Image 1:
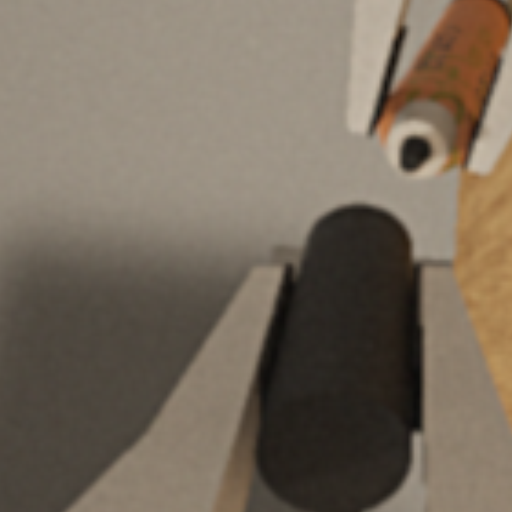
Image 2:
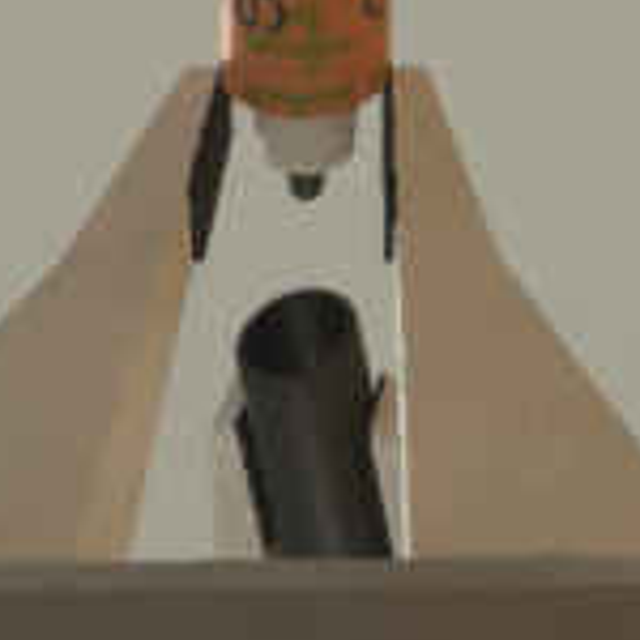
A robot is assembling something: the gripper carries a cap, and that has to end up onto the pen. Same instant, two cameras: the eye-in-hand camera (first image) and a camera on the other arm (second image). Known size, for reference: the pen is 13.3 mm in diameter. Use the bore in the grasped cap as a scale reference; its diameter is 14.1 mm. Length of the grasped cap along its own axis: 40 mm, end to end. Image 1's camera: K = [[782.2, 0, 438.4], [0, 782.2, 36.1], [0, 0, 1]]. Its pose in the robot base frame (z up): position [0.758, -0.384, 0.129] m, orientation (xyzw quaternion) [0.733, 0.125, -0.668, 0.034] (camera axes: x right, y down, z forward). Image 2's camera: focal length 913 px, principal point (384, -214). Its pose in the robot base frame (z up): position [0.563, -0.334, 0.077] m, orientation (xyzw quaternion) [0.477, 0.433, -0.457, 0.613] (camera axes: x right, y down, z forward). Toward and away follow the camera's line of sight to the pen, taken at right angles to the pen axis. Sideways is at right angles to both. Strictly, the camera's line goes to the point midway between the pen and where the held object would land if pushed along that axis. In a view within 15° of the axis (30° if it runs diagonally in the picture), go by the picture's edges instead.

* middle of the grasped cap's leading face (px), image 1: (359, 250)
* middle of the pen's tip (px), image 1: (409, 164)
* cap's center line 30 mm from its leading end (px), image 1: (342, 389)
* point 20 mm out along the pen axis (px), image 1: (383, 218)
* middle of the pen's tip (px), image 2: (306, 190)
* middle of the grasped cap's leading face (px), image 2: (296, 333)
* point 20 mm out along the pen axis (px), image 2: (306, 324)
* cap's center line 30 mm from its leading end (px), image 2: (338, 515)
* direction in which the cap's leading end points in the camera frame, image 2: [-0.18, -0.97, -0.18]
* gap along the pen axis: 25.0 mm
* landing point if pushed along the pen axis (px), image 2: (295, 170)
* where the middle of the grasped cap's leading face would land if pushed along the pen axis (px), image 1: (395, 179)
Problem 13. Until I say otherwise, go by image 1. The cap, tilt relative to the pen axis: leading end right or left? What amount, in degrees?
left, 11 deg
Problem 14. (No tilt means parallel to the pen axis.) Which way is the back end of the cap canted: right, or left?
It's canted right.
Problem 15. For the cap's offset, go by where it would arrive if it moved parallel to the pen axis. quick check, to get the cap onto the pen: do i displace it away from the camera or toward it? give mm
toward the camera, 4.1 mm
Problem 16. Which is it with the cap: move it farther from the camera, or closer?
Move it closer to the camera, 4.1 mm.
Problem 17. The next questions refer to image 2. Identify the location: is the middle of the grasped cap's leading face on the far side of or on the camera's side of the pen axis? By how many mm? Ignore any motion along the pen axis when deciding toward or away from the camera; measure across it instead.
far side, 4.0 mm
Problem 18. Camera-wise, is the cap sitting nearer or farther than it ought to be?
farther
